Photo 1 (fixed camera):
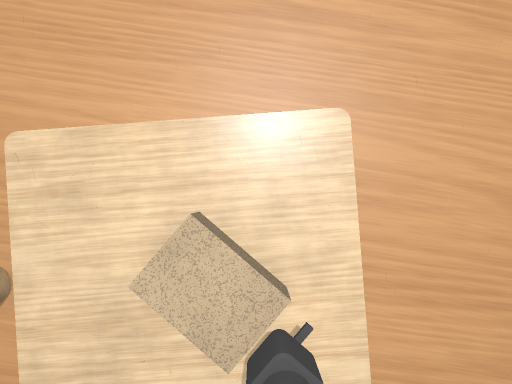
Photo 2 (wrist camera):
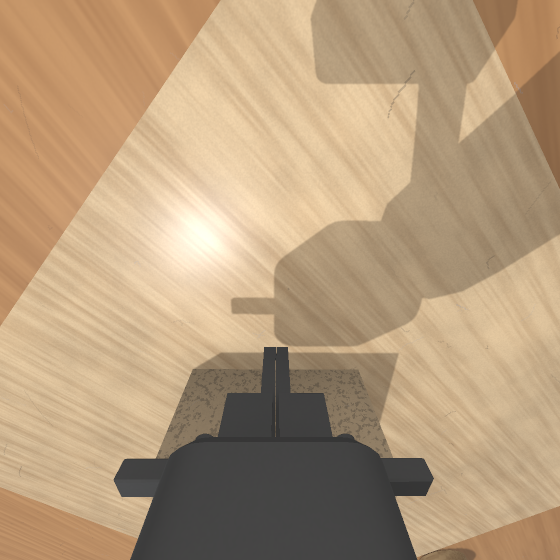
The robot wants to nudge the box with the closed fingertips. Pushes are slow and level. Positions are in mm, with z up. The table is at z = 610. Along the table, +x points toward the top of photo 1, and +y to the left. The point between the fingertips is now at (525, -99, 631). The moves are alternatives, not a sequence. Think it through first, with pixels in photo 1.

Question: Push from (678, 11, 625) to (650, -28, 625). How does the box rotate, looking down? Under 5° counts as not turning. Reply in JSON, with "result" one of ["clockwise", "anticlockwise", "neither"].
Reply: Center of mass: (212, 286)
Path: (177, 198) to (213, 224)
Looking along the push, its line passes 52 mm left of the center of mass.
Pushing on the left turns it clockwise.
Answer: {"result": "clockwise"}

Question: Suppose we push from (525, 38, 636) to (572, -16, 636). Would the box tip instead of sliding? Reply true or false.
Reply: Center of mass: (212, 286)
Path: (149, 342) to (199, 298)
The push is 26 mm up, and the edge of the base is 49 mm past the center of mass.
Tipping takes table friction over about 1.9, and most tables have less.
Answer: false

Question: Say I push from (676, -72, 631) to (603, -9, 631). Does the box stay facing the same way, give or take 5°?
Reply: Center of mass: (212, 286)
Path: (252, 201) to (194, 267)
Looking along the push, its line passes 27 mm right of the center of mass.
Pushing on the right turns it counterclockwise.
Answer: No

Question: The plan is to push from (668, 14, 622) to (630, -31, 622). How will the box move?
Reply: Center of mass: (212, 286)
Path: (175, 207) to (215, 242)
Looking along the push, its line passes 35 mm left of the center of mass.
Pushing on the left turns it clockwise.
Answer: It slides, and turns clockwise by about 10° (seen from above).
